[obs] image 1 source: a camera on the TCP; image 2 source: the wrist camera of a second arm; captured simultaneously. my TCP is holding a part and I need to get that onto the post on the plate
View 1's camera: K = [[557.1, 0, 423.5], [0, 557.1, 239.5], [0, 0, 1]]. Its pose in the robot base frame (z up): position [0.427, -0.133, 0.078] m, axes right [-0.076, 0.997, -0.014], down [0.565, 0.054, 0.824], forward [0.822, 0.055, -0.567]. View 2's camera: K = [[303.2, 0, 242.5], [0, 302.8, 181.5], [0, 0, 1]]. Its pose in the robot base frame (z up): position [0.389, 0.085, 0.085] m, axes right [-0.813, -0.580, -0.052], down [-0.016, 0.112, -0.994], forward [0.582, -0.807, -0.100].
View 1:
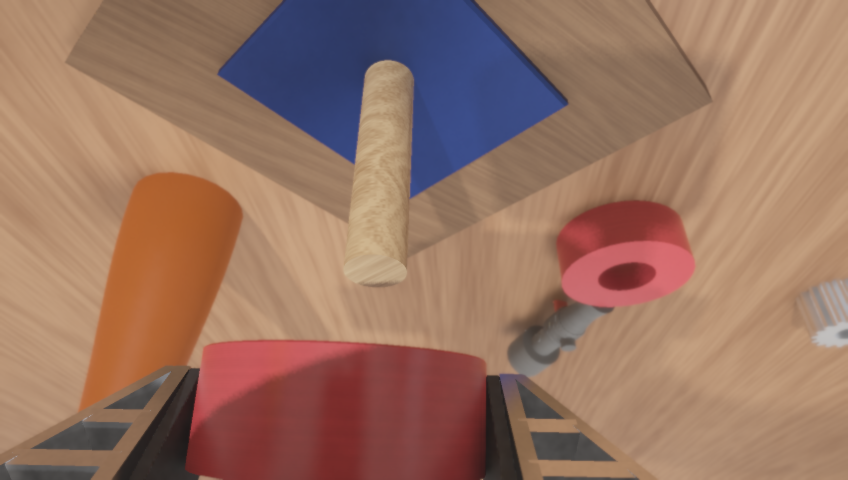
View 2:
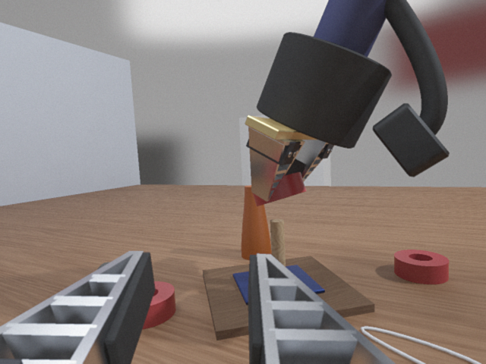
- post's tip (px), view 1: [375, 271]
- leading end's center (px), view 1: [348, 356]
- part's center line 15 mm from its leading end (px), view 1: [341, 456]
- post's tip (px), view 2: [276, 220]
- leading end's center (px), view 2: [281, 199]
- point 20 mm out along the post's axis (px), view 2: [275, 197]
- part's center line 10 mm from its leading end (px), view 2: [277, 187]
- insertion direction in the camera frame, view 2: [0.05, 0.99, 0.10]
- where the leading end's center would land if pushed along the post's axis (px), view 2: [282, 220]
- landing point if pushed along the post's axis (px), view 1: [357, 261]
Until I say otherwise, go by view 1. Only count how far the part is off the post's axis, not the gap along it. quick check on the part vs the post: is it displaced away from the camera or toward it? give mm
toward the camera, 3 mm
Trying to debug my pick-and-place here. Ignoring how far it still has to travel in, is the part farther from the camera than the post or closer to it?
Closer
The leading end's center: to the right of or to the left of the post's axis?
left
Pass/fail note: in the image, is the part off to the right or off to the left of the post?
Off to the left
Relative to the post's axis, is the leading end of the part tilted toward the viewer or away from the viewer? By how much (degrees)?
toward, 18°
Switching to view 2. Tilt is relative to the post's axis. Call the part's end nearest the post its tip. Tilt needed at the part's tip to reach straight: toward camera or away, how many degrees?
Away, 9°
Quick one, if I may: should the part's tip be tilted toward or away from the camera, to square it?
Away
